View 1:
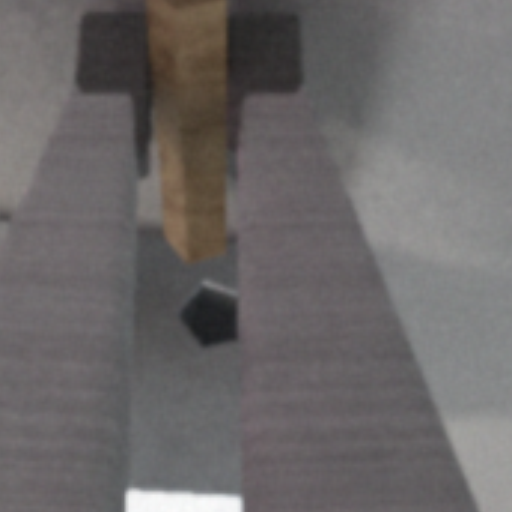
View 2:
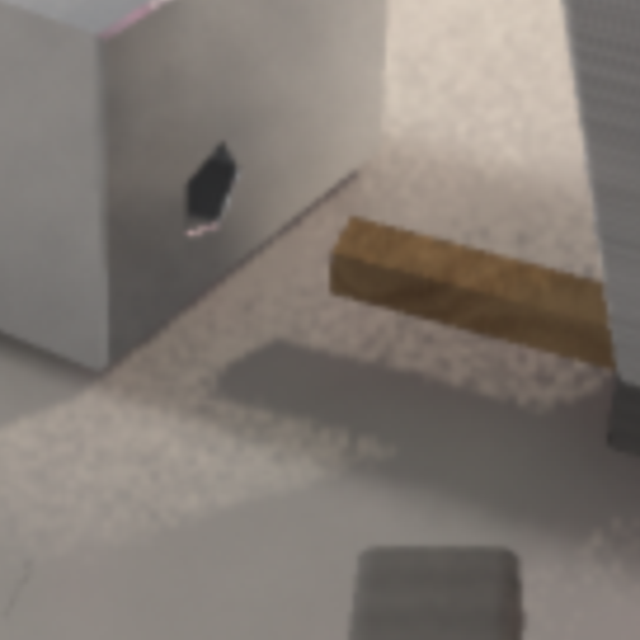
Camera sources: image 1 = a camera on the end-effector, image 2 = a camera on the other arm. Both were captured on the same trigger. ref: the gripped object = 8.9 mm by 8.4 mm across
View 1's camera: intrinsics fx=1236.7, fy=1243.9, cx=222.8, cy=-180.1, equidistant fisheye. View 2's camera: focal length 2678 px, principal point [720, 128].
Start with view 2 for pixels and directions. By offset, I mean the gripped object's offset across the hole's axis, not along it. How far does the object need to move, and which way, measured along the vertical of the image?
2 mm toward the top
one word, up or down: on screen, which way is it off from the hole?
down
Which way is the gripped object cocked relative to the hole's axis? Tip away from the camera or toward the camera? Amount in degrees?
7° toward
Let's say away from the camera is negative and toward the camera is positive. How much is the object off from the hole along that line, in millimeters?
-7 mm
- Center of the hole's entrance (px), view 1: [215, 315]
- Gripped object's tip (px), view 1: [198, 236]
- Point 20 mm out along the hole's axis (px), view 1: [238, 255]
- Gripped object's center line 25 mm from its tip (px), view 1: [195, 140]
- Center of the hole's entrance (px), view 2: [211, 190]
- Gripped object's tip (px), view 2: [344, 255]
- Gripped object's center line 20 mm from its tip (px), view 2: [514, 301]
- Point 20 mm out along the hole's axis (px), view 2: [368, 249]
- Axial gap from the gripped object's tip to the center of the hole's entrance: 14 mm
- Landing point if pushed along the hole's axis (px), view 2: [234, 214]
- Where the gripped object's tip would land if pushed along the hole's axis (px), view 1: [184, 280]
